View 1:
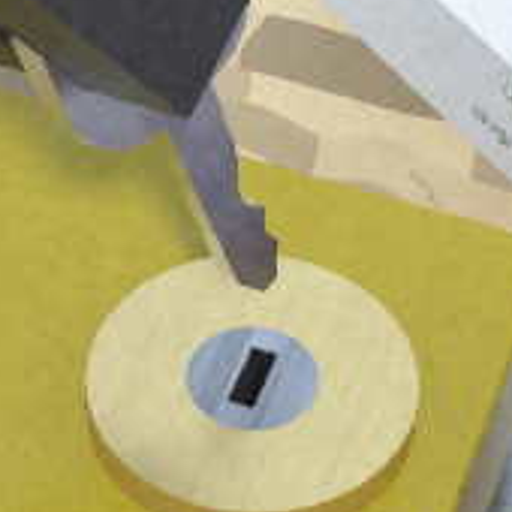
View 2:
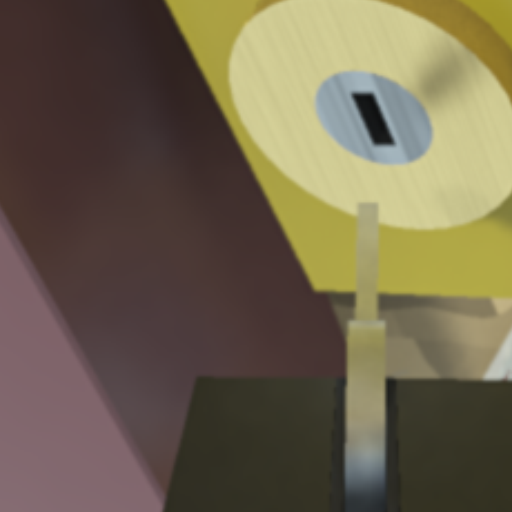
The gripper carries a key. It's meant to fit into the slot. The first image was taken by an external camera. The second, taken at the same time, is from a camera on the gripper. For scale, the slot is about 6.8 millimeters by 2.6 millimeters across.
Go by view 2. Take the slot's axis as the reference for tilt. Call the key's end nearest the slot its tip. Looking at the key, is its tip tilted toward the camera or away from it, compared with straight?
away
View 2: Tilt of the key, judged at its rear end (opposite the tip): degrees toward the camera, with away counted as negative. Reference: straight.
14°
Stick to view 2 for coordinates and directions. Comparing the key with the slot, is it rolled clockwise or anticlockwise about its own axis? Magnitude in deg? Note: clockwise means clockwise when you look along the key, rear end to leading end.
19 degrees clockwise
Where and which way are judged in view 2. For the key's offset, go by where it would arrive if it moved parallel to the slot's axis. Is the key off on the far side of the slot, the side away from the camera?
Yes
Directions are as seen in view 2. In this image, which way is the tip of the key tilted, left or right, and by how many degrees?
Left, 16 degrees
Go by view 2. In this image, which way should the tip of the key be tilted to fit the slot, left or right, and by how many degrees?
Right, 16 degrees
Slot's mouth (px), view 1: (252, 377)
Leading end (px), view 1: (262, 282)
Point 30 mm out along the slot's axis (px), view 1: (263, 146)
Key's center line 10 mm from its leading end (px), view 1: (225, 201)
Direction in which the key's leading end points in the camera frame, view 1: [0.33, 0.72, 0.62]
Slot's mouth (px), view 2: (373, 118)
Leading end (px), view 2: (367, 210)
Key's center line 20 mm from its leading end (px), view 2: (366, 359)
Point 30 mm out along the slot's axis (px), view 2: (253, 352)
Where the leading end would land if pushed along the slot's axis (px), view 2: (396, 152)
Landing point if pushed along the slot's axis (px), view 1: (259, 340)
